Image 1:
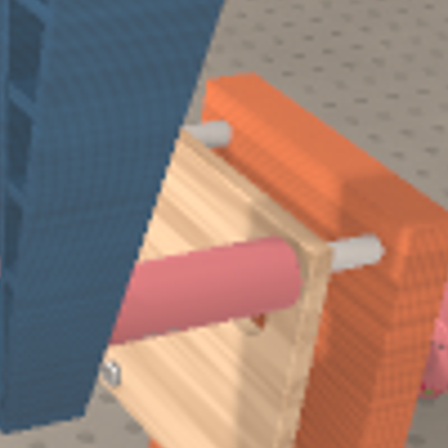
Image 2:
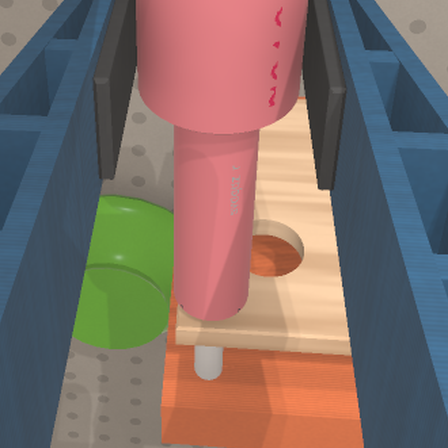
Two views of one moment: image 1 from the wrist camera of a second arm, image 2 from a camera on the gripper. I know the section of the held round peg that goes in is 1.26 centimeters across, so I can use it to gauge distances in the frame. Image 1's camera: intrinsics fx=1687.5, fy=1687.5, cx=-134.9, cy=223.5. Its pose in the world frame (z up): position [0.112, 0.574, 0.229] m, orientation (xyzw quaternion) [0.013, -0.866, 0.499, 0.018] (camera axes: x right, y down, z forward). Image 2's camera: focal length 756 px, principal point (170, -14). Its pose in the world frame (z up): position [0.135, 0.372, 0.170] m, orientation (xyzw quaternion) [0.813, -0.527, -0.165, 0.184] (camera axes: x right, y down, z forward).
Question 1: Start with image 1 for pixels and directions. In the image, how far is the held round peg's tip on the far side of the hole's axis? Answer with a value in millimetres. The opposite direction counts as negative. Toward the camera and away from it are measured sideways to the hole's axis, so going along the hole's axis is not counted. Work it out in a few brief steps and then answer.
Image 1: tip at (278, 272), hole at (244, 298)
Image 2: tip at (211, 288), hole at (267, 247)
Let g be the gap along the axis, d the offset away from image 1's camera, and s the offset downward in image 1
s ≈ -3.3 mm
In image 1 it looks -6.4 mm out along the axis: 0.84 g + 0.54 d = -6.4
In image 2 it looks -8.8 mm across the axis (right is positive): 0.73 d - 0.68 s = -8.8
Solving: g = 2.1 mm, d = -15.1 mm
Answer: -15.1

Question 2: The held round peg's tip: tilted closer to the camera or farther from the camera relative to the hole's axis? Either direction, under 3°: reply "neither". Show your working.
Tip at (278, 272)
30 mm back along its center line: (124, 304)
If it were straight, that would be at (124, 303)
The difference has a component of 0.4 px farther from the camera
At about 3.01 px/mm, that's 0.4 / 3.01 = 0.1 mm
Its back end leans asin(0.1 / 30) = 0° that way
Answer: neither

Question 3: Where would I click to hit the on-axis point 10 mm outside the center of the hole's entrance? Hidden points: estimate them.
(196, 308)

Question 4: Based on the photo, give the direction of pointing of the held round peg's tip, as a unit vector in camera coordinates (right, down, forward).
[0.92, -0.16, 0.35]

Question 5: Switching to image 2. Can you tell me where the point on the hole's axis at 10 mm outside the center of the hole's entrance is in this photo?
(270, 206)

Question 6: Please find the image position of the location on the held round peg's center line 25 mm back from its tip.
(214, 176)

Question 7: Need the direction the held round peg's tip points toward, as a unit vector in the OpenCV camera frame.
[0.00, 0.88, 0.47]

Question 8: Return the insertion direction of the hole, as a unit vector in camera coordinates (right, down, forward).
[0.00, 0.88, 0.47]

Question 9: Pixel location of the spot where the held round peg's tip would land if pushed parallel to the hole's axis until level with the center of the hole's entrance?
(210, 297)

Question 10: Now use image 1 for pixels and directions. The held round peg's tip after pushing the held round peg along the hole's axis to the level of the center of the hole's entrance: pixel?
(288, 270)

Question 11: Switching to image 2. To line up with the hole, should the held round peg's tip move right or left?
Right

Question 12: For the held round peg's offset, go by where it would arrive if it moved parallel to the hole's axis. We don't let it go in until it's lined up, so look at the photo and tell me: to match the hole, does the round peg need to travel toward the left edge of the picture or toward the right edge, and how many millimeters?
Toward the right edge, 9.3 mm
